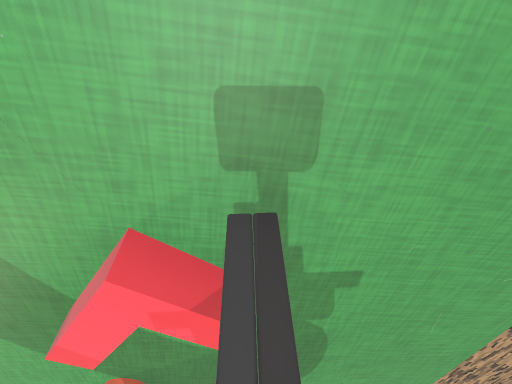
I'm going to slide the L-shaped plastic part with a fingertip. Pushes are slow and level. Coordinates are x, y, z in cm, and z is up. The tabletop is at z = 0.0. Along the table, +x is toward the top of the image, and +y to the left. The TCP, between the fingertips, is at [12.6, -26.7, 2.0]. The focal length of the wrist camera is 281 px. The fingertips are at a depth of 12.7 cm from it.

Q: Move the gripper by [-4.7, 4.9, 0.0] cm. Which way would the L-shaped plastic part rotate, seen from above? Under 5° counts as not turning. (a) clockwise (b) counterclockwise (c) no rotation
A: c

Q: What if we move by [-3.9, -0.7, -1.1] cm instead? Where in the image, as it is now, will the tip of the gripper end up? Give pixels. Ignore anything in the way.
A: [264, 263]

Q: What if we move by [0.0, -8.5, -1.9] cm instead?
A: [418, 199]

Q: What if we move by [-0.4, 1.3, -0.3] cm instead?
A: [225, 233]

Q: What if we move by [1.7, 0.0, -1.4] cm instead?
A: [251, 181]

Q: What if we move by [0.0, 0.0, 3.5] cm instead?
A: [255, 301]
